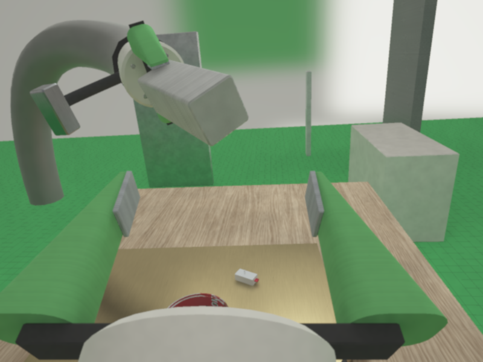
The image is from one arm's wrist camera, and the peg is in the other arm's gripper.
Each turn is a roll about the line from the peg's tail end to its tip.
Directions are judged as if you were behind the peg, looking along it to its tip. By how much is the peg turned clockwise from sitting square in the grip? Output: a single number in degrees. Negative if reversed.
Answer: +11
